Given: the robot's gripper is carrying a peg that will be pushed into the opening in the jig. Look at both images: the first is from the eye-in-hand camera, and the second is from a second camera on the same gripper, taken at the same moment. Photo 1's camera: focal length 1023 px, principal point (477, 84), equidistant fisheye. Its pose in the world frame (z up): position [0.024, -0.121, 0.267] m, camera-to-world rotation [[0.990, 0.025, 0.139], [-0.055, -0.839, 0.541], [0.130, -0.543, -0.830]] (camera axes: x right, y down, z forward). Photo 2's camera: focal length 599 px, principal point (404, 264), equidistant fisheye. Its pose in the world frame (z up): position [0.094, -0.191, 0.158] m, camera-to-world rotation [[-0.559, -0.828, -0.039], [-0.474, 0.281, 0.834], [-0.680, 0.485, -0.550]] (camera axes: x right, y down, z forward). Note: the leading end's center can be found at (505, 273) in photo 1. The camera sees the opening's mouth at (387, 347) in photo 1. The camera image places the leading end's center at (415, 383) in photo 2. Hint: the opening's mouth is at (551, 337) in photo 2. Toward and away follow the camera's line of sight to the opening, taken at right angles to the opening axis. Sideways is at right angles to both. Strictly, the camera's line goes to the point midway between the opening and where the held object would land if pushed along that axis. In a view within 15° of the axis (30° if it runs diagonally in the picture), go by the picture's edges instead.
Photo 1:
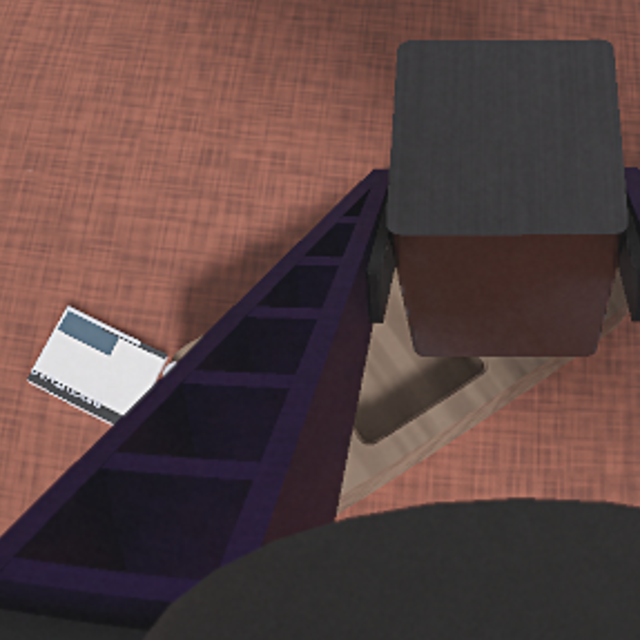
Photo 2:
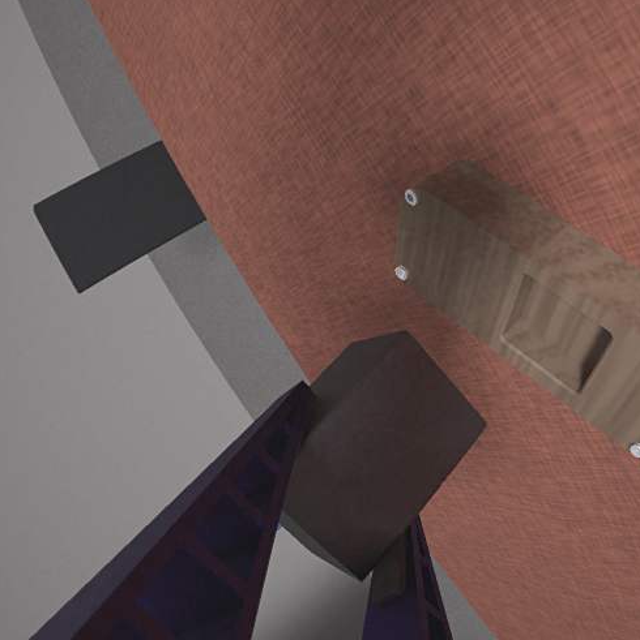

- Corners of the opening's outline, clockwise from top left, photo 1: (286, 325), (406, 255), (488, 366), (367, 444)
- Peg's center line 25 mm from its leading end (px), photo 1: (505, 215)
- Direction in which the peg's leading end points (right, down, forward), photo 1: [0.02, 0.57, 0.82]
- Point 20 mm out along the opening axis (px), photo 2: (518, 372)
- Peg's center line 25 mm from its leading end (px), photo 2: (358, 447)
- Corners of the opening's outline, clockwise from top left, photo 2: (523, 273), (612, 336), (576, 395), (500, 338)
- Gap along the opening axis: 54.1 mm
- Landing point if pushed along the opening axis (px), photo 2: (524, 286)
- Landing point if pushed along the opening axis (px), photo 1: (471, 356)

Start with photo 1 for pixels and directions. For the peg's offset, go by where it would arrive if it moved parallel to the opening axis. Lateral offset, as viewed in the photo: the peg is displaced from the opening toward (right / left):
Right

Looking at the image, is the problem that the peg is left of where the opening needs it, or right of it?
It's right of it.

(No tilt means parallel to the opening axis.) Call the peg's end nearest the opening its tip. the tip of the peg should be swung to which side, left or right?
left

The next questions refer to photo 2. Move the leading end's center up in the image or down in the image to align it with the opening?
Down

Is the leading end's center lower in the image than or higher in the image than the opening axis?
Higher
